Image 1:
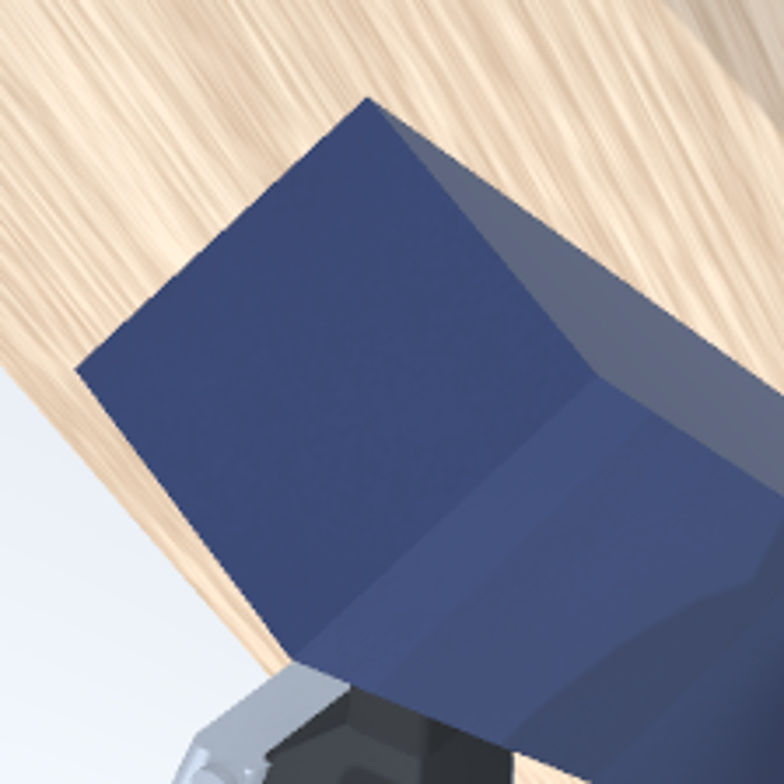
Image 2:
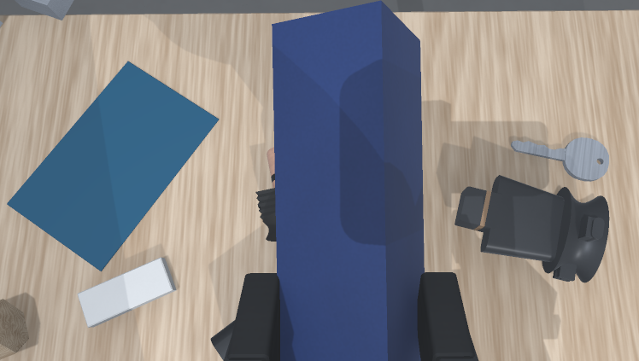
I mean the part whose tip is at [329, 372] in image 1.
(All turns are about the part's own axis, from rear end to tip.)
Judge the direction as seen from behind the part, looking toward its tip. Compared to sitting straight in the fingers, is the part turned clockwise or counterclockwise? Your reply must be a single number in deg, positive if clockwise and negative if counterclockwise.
-26

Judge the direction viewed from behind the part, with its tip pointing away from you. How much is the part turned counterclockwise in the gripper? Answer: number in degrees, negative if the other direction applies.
+26

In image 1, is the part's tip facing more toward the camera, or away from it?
Toward

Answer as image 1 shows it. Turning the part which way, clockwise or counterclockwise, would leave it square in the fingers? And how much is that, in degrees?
Counterclockwise, 26°
